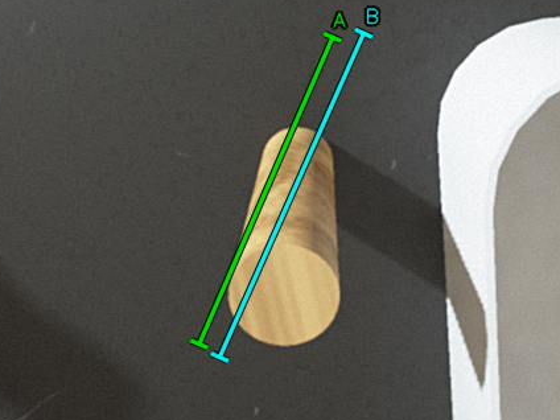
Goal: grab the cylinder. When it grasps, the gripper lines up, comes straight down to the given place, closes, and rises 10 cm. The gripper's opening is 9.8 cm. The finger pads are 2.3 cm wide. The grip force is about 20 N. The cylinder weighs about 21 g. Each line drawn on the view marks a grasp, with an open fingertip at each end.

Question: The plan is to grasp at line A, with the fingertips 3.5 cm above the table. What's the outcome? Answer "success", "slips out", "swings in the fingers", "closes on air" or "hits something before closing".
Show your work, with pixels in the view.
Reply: Open fingertips: [199, 344] and [332, 37]
Way in: clear.
The fingers overlap it by 5.3 cm from their tips.
Width at the pads: 2.1 cm
Once gripped, the pads press on it head-on.
Weight: about 21 g
Center of mass: [292, 213], 0.5 cm horizontally from the middle of where it's gripped
The pads can hold that.
Answer: success
